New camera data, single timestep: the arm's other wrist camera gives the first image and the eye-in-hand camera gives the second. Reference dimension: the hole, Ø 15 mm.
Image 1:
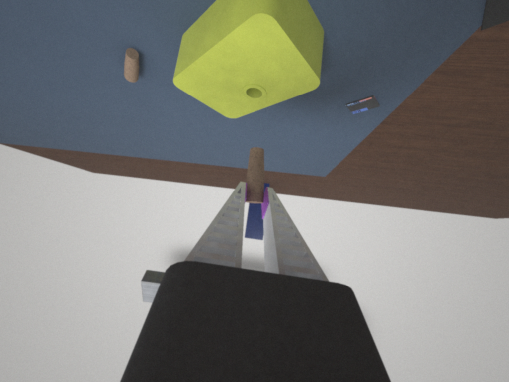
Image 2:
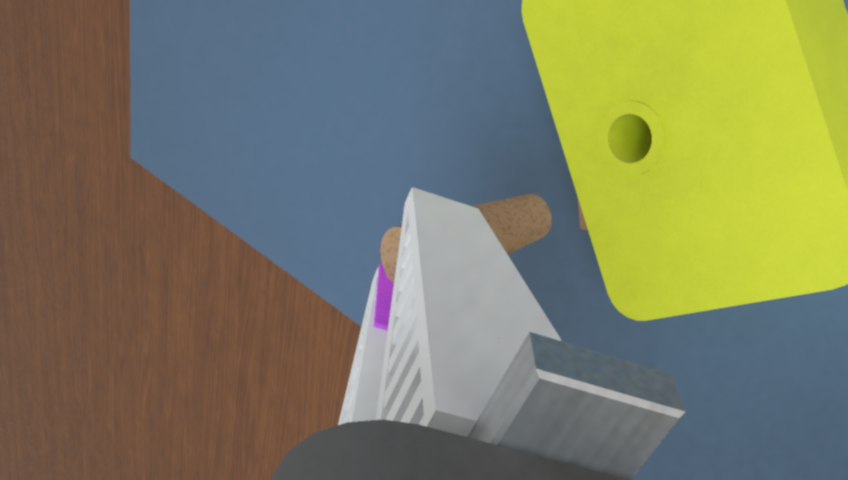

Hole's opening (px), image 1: [254, 93]

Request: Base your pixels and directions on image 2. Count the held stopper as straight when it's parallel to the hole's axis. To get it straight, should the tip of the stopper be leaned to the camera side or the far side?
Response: Lean it 3° to the far side.

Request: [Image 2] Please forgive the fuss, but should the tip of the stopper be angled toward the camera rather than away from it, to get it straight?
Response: No
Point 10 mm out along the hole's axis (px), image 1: [252, 103]
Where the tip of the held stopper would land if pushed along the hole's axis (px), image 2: [649, 184]
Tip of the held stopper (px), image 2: [533, 216]

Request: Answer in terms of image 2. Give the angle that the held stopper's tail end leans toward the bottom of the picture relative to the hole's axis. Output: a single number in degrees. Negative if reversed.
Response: 3
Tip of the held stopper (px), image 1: [257, 149]
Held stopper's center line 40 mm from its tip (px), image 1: [254, 198]
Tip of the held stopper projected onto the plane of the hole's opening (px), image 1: [265, 86]

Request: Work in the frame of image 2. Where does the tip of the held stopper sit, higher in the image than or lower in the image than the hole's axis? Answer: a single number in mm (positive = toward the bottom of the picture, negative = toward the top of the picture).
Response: 14.7

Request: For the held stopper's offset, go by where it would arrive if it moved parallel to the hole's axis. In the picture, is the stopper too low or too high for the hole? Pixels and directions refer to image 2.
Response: It's too low in the picture.

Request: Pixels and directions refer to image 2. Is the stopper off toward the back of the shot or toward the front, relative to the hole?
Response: Toward the front

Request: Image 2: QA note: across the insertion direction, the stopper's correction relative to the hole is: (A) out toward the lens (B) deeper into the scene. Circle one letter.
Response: B
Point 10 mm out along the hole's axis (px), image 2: [611, 142]
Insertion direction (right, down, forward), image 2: [0.71, -0.19, 0.68]
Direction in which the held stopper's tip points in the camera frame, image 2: [0.73, -0.24, 0.64]
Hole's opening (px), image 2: [629, 138]
